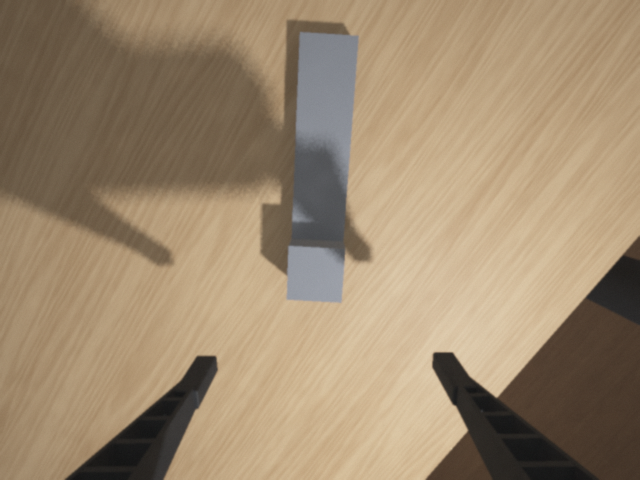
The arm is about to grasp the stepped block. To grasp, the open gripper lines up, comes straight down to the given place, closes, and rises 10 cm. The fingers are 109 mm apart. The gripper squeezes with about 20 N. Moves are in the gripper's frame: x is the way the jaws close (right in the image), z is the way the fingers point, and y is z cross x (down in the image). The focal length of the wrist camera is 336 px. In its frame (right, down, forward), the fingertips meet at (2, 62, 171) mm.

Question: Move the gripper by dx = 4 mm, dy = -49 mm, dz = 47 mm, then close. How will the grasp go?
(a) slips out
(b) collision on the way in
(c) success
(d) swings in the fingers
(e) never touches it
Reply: c

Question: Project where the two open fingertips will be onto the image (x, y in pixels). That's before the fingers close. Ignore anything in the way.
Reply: (240, 248) and (418, 245)
